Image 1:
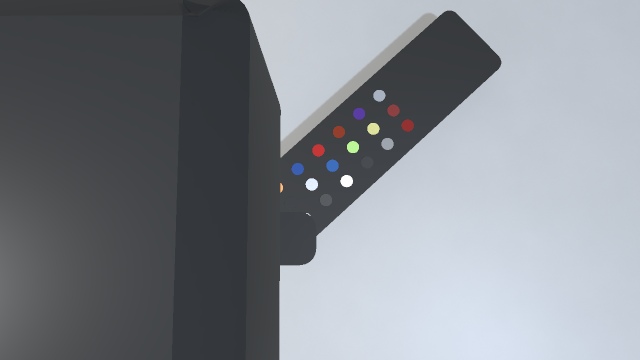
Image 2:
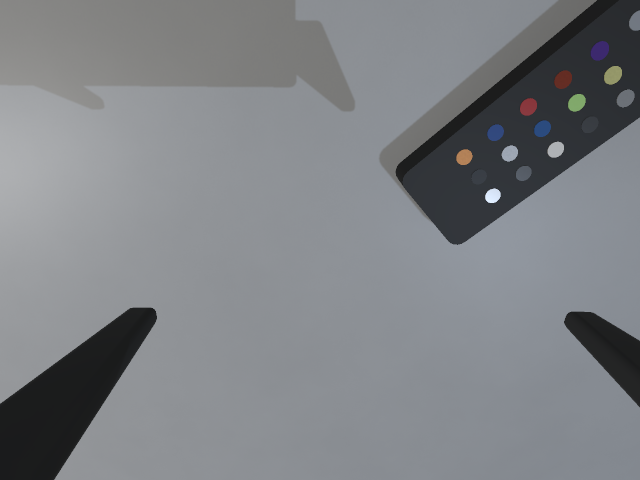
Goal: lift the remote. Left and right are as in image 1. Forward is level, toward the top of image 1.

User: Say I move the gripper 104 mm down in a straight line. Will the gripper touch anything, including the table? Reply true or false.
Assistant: true
